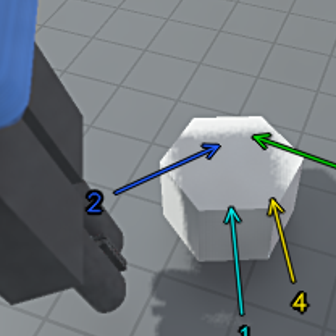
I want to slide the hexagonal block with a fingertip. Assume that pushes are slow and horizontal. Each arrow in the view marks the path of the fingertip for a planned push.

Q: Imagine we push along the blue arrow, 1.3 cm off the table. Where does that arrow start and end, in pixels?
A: From [115, 192] to [217, 146]

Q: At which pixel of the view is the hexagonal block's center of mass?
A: [230, 187]

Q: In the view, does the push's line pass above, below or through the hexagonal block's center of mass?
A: Above it

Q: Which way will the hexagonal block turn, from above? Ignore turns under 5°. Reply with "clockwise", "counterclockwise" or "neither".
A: clockwise
